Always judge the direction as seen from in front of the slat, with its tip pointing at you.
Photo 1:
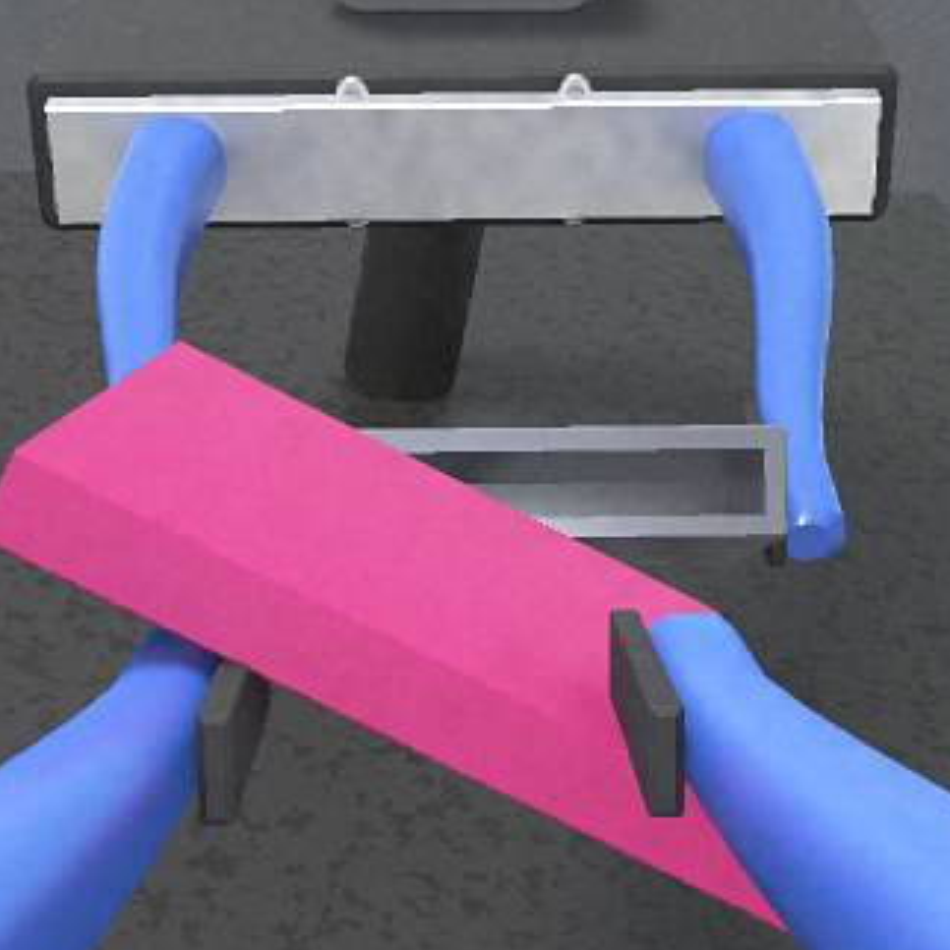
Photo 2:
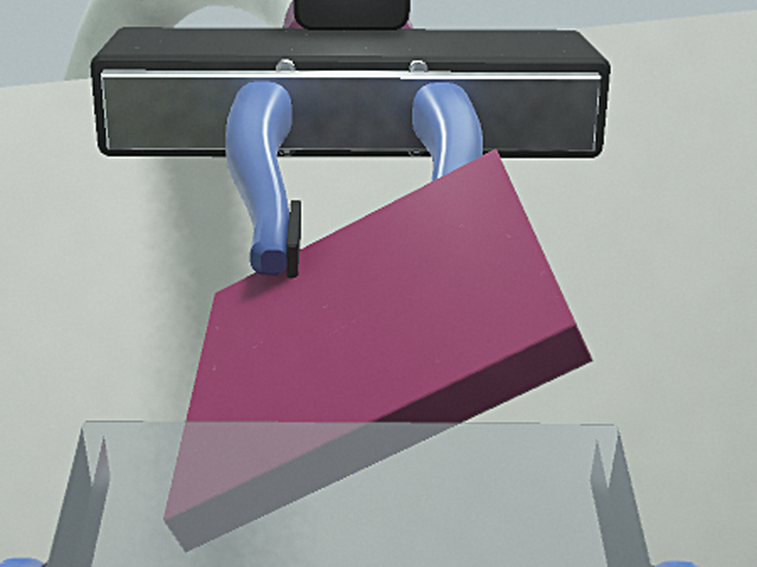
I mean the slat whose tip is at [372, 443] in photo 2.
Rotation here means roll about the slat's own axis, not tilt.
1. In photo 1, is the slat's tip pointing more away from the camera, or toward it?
away

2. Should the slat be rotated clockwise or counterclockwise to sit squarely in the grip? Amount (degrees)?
27.7° clockwise
